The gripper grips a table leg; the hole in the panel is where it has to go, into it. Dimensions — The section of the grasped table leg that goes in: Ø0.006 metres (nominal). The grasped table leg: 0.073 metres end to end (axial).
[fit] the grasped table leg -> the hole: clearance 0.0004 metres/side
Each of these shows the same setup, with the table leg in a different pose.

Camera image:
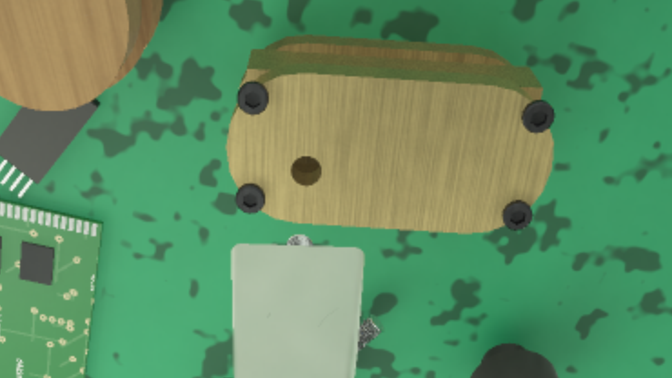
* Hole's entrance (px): [306, 171]
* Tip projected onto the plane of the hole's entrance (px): [301, 207]

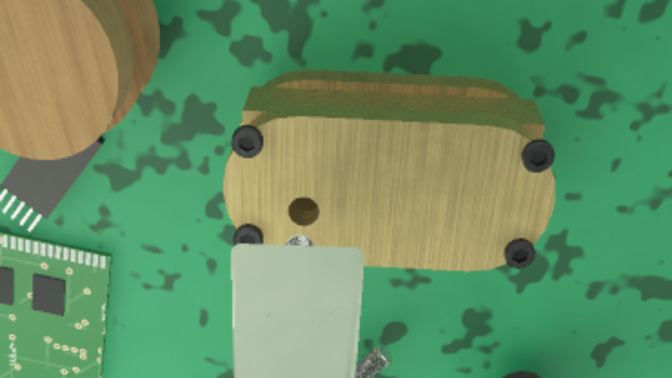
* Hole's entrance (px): [303, 211]
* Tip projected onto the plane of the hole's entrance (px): [304, 218]

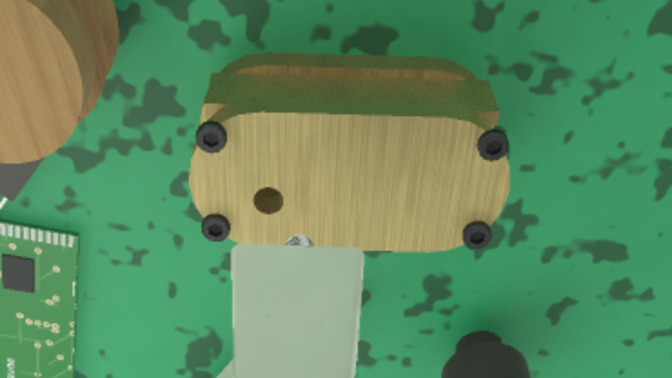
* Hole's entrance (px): [268, 200]
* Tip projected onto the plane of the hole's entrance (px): [301, 197]
